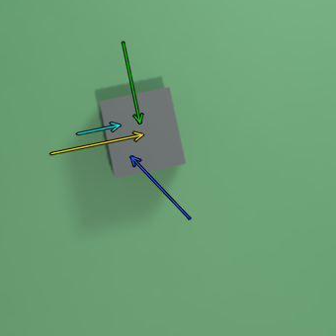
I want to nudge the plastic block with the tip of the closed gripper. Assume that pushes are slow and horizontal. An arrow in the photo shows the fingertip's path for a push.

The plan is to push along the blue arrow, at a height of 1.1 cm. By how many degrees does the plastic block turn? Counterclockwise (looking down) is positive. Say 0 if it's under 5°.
-20
